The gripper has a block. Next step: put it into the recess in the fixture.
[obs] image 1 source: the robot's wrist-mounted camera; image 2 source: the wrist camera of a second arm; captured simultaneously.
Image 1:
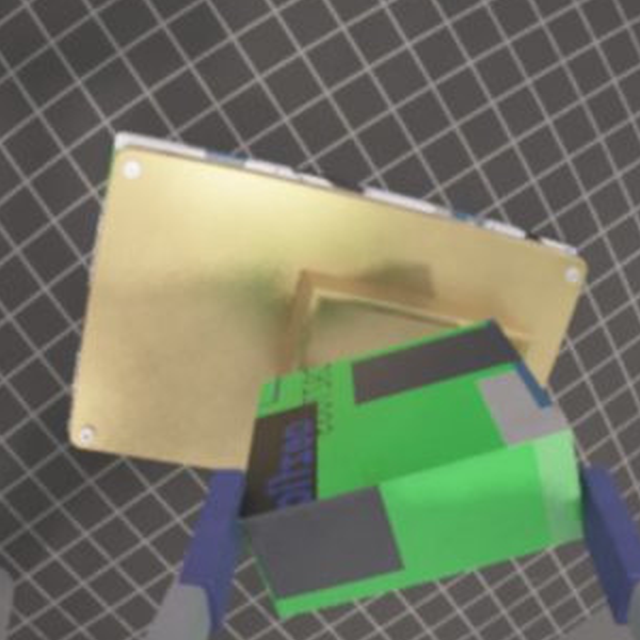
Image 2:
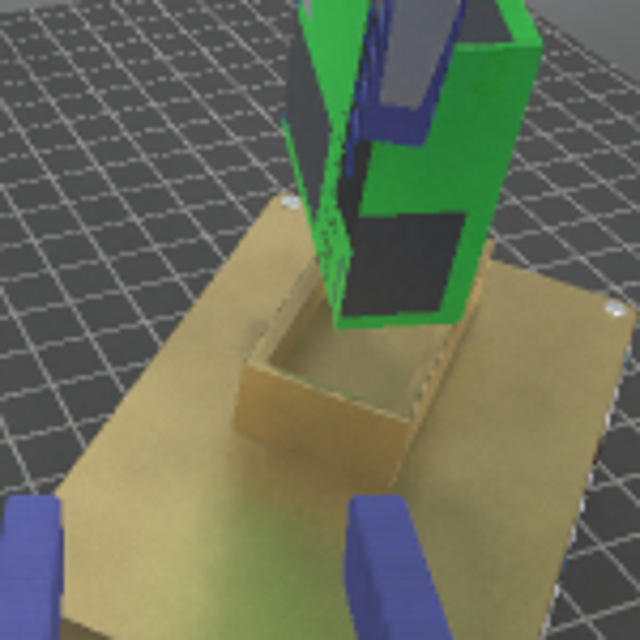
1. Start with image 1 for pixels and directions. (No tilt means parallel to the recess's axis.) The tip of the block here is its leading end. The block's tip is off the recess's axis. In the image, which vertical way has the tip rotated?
Down
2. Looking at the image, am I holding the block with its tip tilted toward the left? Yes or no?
No
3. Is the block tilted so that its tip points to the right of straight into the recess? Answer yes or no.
yes
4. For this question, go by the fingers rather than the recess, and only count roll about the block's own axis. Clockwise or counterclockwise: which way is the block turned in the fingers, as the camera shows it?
counterclockwise
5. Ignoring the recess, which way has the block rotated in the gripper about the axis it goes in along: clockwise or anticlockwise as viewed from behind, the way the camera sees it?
anticlockwise
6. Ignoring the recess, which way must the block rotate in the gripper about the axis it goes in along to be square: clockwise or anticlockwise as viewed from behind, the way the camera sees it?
clockwise
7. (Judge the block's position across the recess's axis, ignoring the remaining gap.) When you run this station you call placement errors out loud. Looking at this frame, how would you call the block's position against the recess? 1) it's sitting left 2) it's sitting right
1
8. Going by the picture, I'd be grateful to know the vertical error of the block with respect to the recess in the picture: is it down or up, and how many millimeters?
Up, 8.2 mm
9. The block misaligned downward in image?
No
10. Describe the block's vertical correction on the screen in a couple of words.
Move it down
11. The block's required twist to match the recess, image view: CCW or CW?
CW
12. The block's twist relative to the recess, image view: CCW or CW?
CCW
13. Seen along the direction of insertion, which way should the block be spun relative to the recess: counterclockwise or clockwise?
It should be spun clockwise.
